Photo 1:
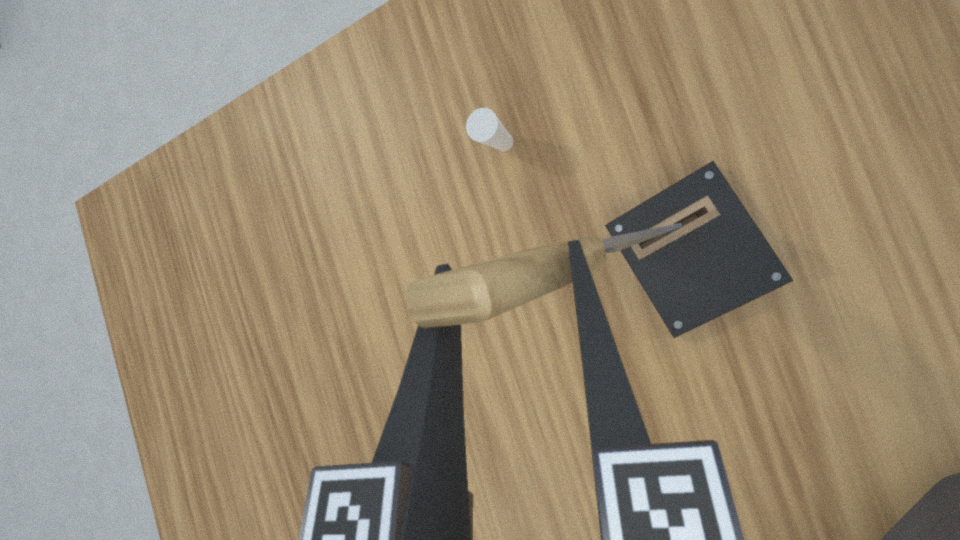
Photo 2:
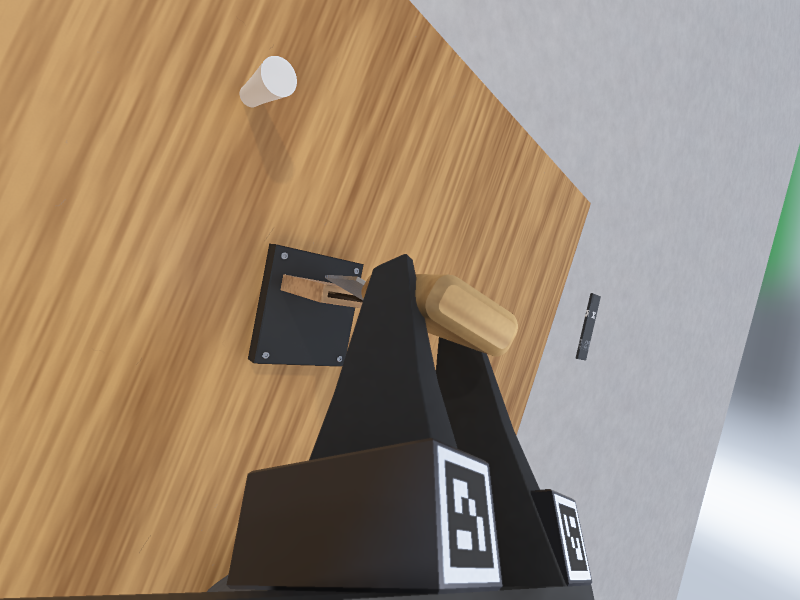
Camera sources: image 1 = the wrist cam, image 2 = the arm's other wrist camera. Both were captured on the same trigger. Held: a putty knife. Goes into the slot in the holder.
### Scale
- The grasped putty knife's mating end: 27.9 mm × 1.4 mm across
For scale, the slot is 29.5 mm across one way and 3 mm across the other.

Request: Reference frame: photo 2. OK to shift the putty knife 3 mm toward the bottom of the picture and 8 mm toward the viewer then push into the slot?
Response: Not yet. That move goes the wrong way. Tilt the putty knife's tail end 20 deg away from the viewer, pivoting on its leading end. Turn it 20 deg anticlockwise, as seen from its tail end. Move the putty knife 3 mm toward the bottom of the picture and 8 mm away from the viewer. Then slide it straight in.
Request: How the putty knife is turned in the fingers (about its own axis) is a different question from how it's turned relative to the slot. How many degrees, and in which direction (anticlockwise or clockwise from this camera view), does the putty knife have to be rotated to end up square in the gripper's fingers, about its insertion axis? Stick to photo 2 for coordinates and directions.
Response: 3°, clockwise
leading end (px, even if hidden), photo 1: (651, 229)
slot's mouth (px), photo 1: (672, 228)
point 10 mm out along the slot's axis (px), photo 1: (673, 227)
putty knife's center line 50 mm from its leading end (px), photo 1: (601, 246)
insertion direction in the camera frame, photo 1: [0.35, -0.03, 0.94]
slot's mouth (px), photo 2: (352, 298)
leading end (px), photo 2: (347, 290)
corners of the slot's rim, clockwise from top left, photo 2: (328, 291), (376, 299), (375, 304), (327, 297)
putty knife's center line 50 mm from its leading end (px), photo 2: (374, 296)
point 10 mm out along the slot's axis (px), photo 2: (363, 300)
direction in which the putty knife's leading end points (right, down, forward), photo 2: [-0.33, -0.07, 0.94]
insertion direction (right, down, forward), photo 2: [-0.62, -0.14, 0.77]
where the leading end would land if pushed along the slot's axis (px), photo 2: (342, 289)
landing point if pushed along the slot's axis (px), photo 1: (651, 230)
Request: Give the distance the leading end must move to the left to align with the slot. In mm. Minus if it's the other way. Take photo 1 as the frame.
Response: -8
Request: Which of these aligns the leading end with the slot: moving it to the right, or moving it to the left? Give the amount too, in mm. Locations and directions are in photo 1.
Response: right, 8 mm
